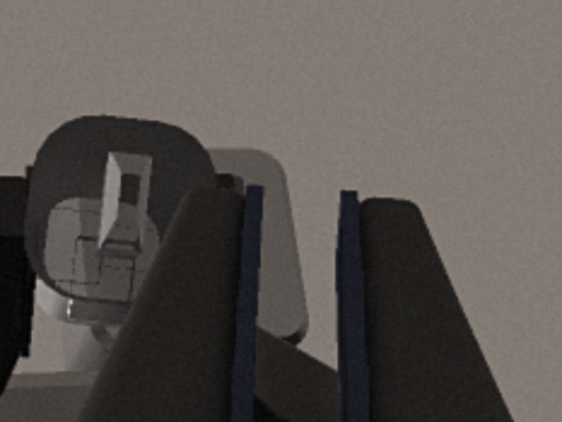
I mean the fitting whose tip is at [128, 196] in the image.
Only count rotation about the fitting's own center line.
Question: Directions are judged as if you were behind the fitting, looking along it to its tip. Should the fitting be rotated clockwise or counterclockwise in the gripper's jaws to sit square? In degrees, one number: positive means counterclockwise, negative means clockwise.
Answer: -8
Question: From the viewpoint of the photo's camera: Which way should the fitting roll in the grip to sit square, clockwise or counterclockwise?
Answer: Counterclockwise
